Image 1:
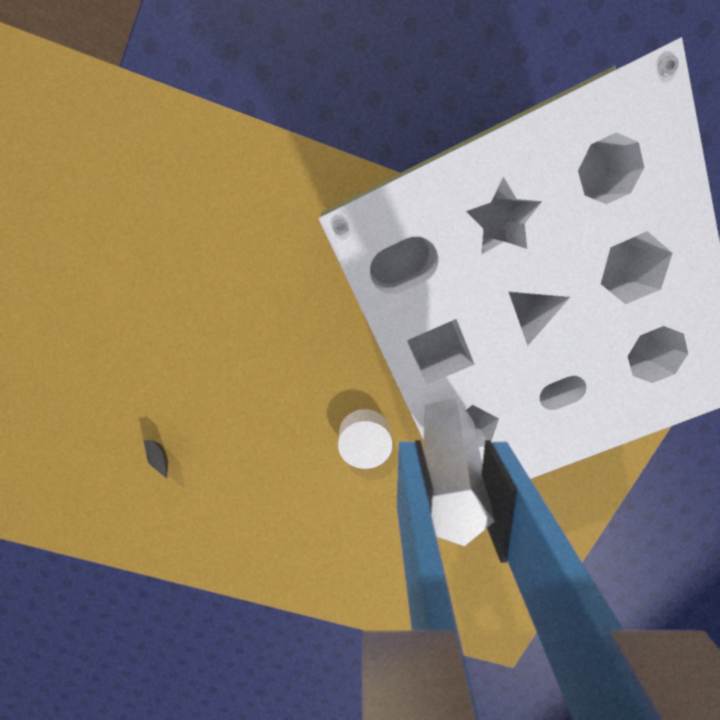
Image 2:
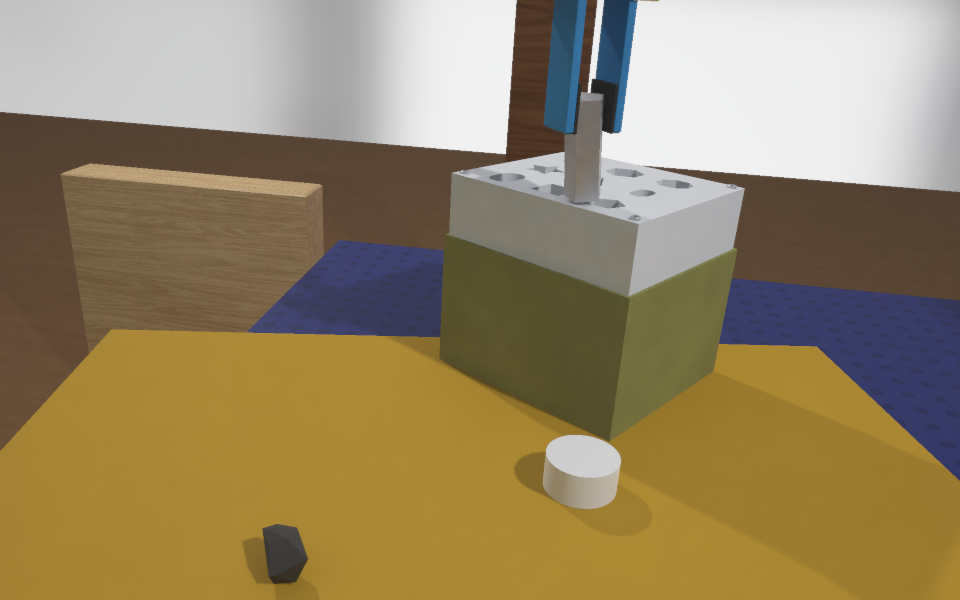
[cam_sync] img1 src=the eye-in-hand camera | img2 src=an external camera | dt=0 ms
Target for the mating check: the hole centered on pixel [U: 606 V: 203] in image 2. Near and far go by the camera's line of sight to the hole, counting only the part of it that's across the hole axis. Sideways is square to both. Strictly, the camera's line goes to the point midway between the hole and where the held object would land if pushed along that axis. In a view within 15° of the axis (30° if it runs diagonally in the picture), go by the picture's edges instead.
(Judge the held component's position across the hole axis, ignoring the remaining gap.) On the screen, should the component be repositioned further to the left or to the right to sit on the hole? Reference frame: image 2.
It should be repositioned further to the right.

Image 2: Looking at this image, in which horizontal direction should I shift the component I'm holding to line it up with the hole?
To the right.

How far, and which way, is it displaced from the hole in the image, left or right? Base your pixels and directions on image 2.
13 mm left

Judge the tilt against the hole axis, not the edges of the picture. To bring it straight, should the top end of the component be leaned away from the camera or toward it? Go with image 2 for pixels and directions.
Lean it 7 degrees away from the camera.

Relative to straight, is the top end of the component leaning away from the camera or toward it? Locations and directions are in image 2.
It leans 7 degrees toward the camera.

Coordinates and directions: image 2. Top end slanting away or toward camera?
toward

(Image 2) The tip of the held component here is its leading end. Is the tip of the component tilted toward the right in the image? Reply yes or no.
yes

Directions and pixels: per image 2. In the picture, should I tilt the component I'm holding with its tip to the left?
Yes

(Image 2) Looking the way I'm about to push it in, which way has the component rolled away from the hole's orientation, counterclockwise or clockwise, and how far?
Clockwise, 25°.

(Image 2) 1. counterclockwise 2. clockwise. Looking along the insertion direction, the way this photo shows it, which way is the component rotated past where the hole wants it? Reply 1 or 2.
2
